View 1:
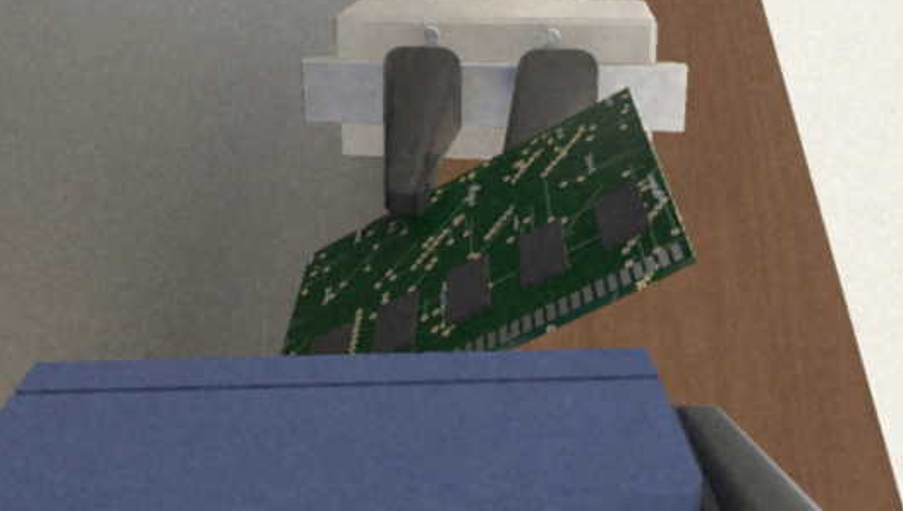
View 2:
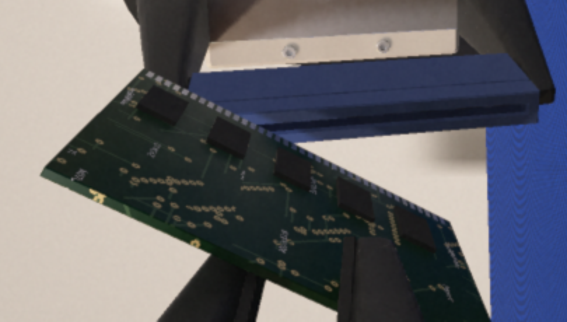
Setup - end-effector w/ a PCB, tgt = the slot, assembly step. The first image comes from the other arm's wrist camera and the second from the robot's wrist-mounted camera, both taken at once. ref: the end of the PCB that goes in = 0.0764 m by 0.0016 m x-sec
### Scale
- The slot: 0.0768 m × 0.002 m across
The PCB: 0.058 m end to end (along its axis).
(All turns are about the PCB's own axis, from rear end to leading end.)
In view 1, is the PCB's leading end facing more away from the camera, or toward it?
Toward
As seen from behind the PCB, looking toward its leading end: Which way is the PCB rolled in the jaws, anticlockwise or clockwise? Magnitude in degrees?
Clockwise, 30 deg
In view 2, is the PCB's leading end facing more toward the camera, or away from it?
Away
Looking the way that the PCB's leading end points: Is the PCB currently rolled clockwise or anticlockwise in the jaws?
Clockwise
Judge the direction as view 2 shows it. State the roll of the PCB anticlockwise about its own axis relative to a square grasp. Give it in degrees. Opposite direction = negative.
-30
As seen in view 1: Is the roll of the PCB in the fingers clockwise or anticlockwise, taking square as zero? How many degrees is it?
Anticlockwise, 30 deg
